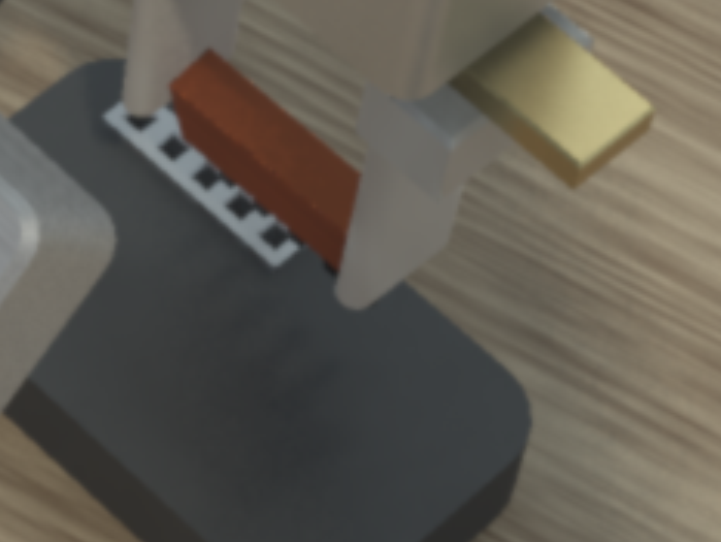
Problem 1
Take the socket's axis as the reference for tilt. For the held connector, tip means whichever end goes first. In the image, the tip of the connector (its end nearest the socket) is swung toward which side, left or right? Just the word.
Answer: right
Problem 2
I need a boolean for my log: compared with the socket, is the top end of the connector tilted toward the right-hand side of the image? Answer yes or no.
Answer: no
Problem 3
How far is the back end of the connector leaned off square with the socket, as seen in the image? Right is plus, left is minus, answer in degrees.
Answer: -9.0°
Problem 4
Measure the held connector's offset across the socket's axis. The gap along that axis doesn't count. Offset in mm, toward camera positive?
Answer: 16.0 mm
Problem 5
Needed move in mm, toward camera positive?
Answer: -16.0 mm
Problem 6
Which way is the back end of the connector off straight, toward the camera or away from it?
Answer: Toward the camera, by 7.0°.
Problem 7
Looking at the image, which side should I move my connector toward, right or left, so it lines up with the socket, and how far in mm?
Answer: Left, 16.4 mm
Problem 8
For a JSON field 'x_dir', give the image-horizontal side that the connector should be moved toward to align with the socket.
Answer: left
